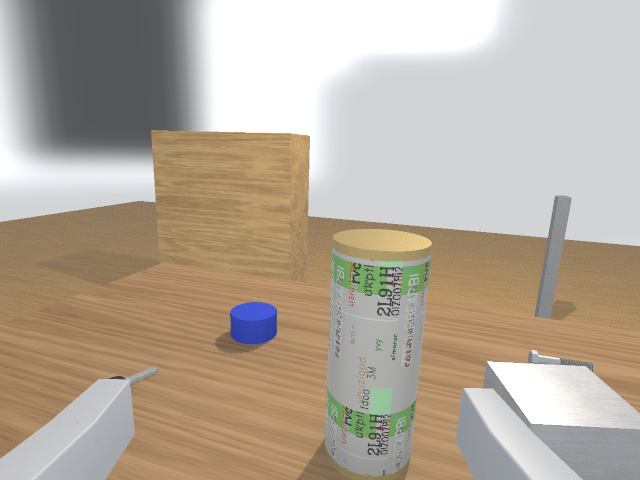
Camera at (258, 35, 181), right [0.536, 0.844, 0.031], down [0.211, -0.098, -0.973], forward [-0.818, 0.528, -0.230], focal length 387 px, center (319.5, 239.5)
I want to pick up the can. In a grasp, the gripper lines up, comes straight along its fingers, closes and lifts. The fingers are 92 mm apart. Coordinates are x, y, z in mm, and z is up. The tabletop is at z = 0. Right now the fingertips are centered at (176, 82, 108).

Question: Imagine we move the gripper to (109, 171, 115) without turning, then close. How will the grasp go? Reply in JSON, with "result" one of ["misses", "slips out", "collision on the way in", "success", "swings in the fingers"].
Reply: {"result": "success"}
